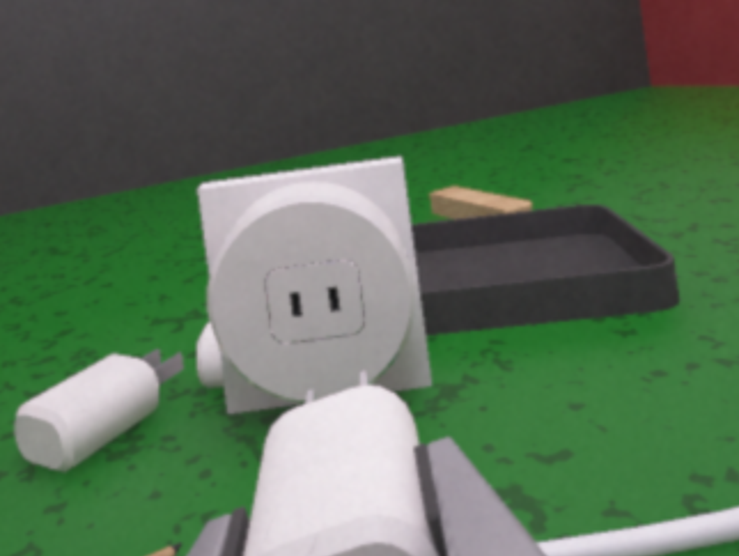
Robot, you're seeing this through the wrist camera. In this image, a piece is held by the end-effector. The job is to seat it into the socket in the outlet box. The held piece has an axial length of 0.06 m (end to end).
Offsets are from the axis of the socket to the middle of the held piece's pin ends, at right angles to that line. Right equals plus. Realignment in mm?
-8.1 mm

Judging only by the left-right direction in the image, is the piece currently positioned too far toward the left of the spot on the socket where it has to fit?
No

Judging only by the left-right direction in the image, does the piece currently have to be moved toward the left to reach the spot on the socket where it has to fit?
Yes

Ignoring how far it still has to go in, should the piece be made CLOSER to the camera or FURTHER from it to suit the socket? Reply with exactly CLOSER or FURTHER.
FURTHER

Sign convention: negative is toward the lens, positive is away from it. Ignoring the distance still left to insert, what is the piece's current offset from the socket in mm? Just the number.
-5.8

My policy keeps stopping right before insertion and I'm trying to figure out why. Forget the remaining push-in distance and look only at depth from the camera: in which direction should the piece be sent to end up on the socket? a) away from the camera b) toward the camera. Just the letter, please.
a

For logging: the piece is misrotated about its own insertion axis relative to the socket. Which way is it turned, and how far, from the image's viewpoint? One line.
counterclockwise 11.8 degrees

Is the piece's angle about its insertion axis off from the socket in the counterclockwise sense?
Yes.

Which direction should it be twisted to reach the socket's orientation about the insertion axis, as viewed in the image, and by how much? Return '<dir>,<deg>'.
clockwise,11.8
